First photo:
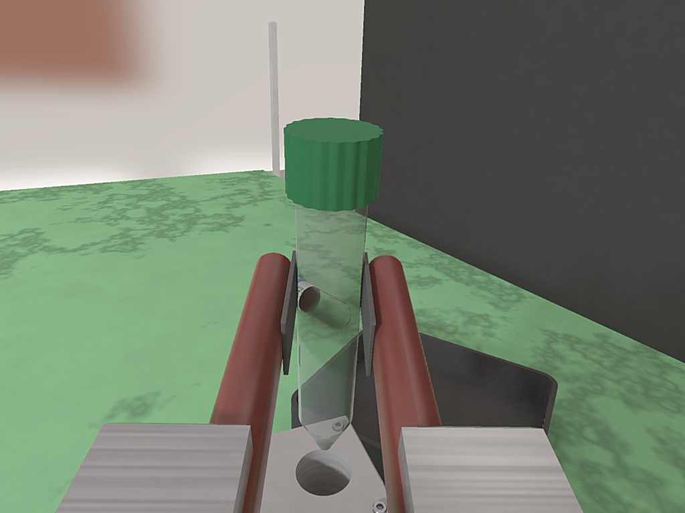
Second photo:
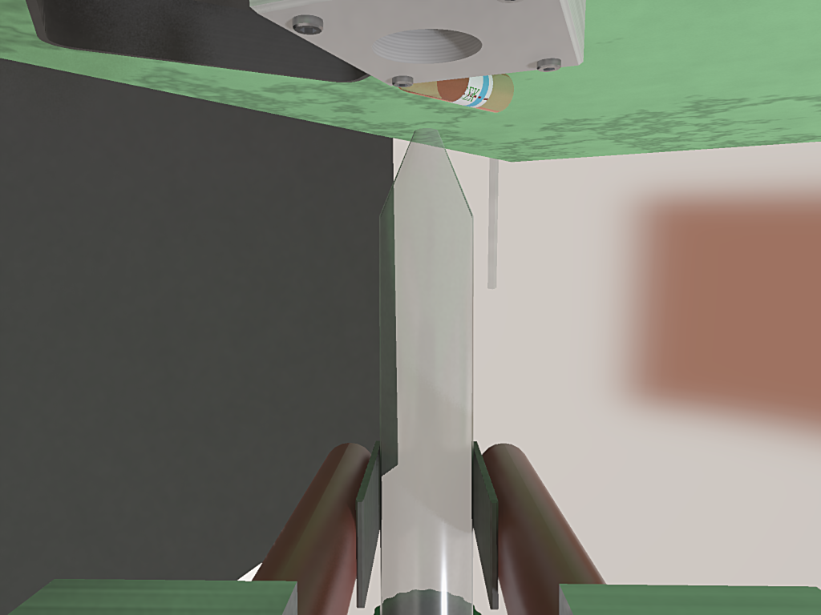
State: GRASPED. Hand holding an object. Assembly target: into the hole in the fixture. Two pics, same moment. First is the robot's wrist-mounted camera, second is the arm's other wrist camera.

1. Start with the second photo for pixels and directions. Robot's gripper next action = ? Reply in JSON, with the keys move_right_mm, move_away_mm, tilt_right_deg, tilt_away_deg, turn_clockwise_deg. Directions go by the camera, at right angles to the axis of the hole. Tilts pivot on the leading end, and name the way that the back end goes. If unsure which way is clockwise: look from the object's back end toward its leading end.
{"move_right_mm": 0.2, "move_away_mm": 2.4, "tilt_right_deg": 0, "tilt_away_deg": 8, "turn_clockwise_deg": 0}

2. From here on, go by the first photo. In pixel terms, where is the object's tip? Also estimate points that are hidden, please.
[324, 444]

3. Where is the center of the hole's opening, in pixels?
[323, 471]

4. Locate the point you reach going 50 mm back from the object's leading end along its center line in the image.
[328, 313]

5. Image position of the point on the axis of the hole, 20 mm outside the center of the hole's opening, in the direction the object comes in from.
[324, 422]

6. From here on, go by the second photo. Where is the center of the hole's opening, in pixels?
[426, 48]

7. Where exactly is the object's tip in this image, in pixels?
[426, 131]

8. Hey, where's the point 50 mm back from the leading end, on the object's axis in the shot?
[426, 433]

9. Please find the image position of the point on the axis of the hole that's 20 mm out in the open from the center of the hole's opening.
[427, 173]

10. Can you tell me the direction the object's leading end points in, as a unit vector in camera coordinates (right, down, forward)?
[0.00, -1.00, -0.03]

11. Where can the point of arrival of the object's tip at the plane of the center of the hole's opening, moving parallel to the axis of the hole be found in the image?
[425, 43]

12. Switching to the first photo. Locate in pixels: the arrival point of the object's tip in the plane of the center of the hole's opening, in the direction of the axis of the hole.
[324, 477]

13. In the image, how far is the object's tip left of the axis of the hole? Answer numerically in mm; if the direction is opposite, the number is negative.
-0.2
